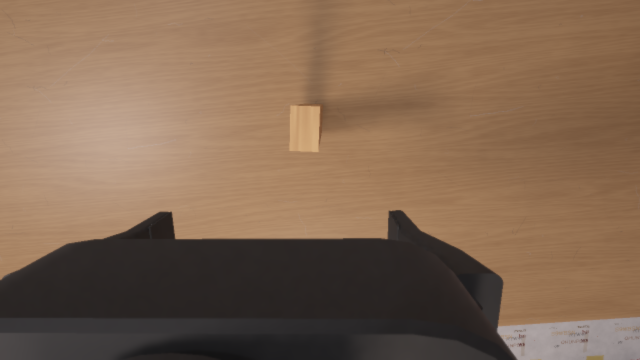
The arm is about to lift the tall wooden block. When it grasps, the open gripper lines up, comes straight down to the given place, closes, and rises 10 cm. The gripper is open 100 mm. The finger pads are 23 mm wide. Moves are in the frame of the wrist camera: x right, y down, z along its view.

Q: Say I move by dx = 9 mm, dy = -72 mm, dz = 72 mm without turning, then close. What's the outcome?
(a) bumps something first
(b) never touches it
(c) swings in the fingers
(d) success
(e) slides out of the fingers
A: d

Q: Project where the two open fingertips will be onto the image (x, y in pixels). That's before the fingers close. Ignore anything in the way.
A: (233, 112) and (378, 111)

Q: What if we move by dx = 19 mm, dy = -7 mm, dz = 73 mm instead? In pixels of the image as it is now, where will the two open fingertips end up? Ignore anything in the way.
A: (248, 207) and (393, 206)

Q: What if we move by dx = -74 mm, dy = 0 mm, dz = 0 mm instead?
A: (19, 234) and (229, 233)

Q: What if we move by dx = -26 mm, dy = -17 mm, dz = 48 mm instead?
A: (167, 194) and (329, 193)
